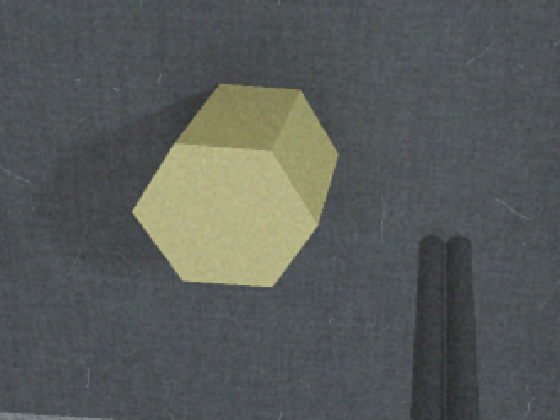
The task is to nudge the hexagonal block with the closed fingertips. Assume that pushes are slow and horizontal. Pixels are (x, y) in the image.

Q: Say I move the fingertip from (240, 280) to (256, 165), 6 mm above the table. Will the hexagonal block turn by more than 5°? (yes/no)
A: no
